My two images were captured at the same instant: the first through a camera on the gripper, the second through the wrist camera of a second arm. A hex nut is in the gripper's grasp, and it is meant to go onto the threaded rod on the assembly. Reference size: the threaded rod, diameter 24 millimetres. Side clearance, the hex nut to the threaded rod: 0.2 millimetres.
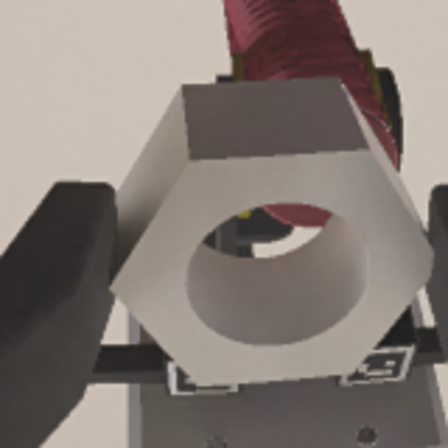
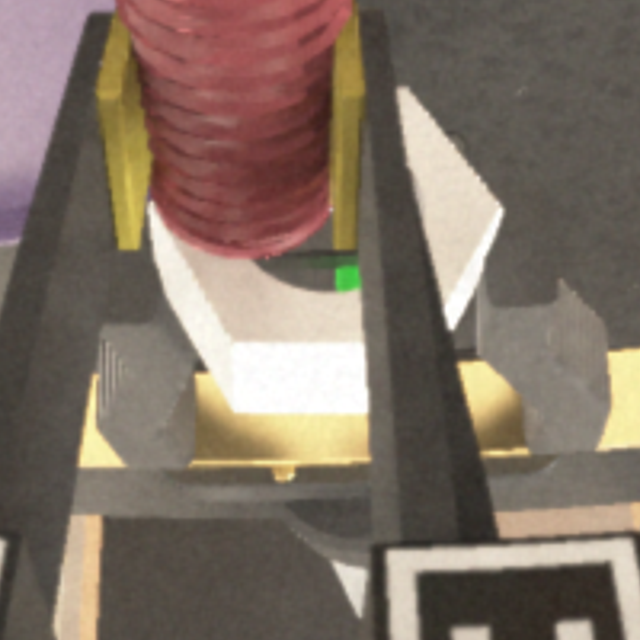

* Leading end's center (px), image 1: (259, 193)
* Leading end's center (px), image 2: (327, 205)
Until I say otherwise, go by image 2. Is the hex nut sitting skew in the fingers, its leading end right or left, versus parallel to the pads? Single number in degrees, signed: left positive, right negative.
-8
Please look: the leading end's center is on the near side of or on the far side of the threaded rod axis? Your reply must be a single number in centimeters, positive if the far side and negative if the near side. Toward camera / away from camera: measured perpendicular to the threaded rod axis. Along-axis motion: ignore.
-0.17
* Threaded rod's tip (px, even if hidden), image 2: (245, 181)
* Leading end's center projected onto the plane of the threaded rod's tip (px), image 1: (258, 182)
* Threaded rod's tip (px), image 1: (324, 170)
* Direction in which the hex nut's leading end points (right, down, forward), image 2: [-0.02, -0.64, -0.77]
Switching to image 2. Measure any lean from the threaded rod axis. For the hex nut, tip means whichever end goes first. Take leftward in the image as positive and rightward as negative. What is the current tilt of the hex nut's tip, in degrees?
-2°
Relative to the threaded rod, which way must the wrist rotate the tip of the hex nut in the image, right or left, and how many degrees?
Left, 2 degrees
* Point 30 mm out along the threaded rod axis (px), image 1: (358, 299)
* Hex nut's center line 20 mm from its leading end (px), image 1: (278, 276)
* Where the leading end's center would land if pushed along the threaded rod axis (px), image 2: (328, 192)
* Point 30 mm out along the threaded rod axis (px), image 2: (251, 299)
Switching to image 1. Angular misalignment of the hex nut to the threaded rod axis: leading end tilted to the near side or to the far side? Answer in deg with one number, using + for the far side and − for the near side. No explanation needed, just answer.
0
